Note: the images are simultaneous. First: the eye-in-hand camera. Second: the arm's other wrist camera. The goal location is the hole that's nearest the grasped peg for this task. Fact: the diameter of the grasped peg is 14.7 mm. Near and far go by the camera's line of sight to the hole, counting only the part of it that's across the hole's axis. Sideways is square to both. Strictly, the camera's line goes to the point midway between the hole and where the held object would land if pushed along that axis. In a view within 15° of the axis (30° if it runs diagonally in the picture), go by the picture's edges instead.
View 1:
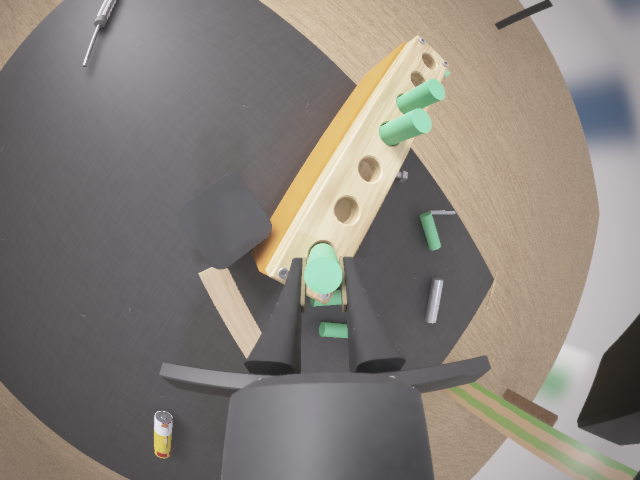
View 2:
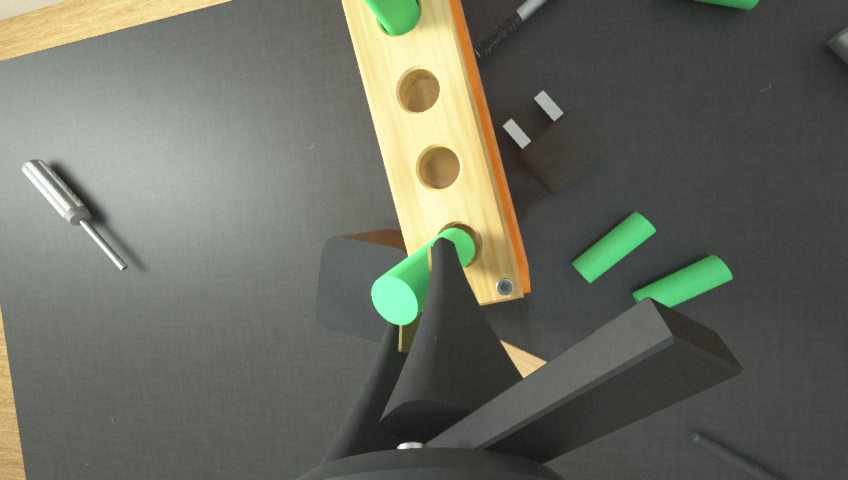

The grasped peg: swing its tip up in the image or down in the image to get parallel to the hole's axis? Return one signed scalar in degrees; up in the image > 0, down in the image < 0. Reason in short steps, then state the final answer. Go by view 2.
Tip at [455, 247]
30 mm back along its center line: [416, 280]
If it were straight, that would be at [437, 257]
The difference has a component of 25.3 px down in the image
At about 3.35 px/mm, that's 25.3 / 3.35 = 7.6 mm
Its rear end leans asin(7.6 / 30) = 15° that way, so its tip points up in the image
Final answer: -15
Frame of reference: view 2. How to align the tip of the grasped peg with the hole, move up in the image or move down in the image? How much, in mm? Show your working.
Tip at [455, 247], hole at [458, 244]
Gap along the axis ≈ 2.6 mm
Pushed straight in, it lands at [457, 246]
Its miss has a component of 1.6 px down in the image
Scale that way ≈ 2.66 px/mm
Offset = 1.6 / 2.66 = 0.6 mm
Final answer: Up, 0.6 mm
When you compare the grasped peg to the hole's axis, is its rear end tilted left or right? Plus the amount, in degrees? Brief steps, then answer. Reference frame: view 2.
Tip at [455, 247]
30 mm back along its center line: [416, 280]
If it were straight, that would be at [437, 257]
The difference has a component of 22.6 px left
At about 3.29 px/mm, that's 22.6 / 3.29 = 6.9 mm
Its rear end leans asin(6.9 / 30) = 13° that way, so its tip points right
Final answer: Left, 13°
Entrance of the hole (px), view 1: [322, 255]
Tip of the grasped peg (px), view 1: [322, 256]
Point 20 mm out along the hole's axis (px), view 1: [336, 261]
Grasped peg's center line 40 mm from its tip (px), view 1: [323, 274]
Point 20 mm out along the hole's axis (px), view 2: [448, 250]
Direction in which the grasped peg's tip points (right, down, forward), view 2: [0.46, -0.32, 0.83]
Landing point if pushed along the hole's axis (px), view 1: [321, 255]
